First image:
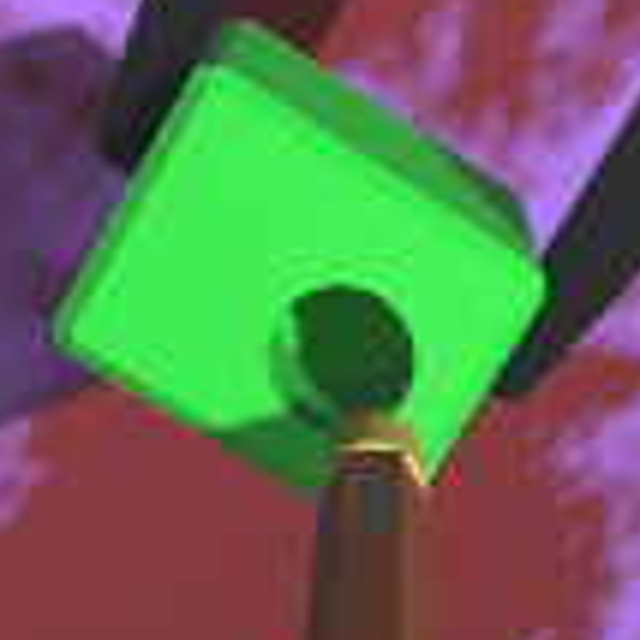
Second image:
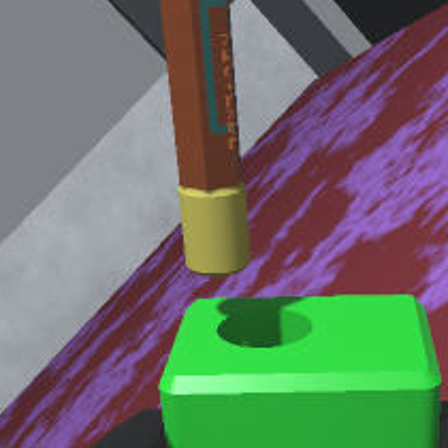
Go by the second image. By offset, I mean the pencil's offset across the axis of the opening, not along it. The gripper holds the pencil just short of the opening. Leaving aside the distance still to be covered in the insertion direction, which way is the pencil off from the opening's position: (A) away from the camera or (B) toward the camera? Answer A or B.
A

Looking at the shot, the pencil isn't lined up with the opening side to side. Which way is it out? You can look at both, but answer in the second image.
Left

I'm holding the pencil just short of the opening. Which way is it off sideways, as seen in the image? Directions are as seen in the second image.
Left.

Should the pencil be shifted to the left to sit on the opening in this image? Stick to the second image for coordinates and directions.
No
